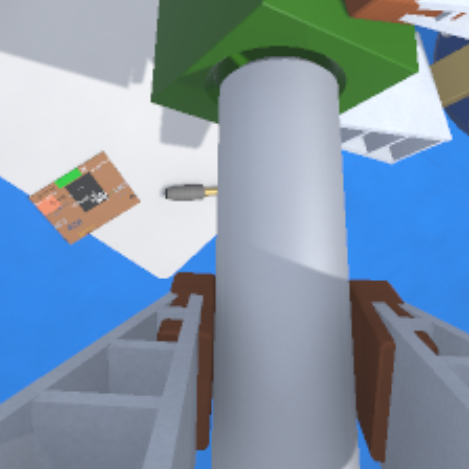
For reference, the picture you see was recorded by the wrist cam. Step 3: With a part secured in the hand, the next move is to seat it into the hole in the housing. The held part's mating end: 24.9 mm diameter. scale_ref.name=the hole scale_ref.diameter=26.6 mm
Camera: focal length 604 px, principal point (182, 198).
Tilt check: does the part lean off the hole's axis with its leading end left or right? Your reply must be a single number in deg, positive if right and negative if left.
-1
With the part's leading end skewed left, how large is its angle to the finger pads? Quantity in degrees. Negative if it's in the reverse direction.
1
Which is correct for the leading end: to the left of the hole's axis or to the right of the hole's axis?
right
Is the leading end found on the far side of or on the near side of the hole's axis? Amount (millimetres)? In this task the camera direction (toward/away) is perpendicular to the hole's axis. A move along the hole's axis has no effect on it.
near side, 2.6 mm
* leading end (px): (277, 84)
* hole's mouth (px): (274, 86)
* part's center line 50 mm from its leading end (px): (281, 318)
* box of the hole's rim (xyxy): [213, 52, 336, 115]
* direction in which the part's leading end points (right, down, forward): [0.04, -0.94, 0.35]
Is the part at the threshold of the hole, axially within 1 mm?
yes
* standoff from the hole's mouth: 0.9 mm
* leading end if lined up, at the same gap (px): (274, 90)
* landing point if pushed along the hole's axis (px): (277, 80)
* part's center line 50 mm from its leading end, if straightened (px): (276, 318)
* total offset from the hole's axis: 2.7 mm
